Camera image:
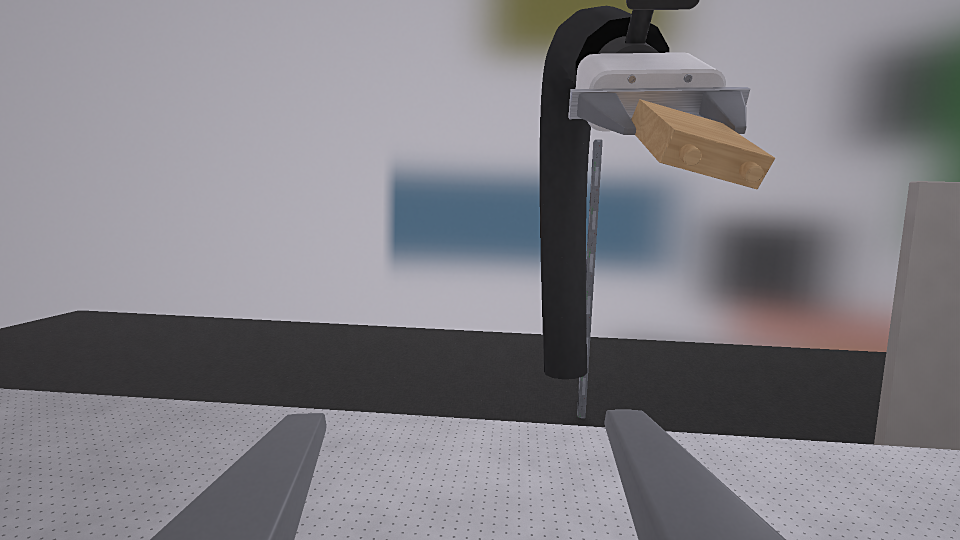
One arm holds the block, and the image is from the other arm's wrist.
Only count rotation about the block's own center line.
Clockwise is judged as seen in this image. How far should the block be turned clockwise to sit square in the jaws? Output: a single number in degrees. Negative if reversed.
-16
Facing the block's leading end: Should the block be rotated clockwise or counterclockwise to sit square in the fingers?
counterclockwise
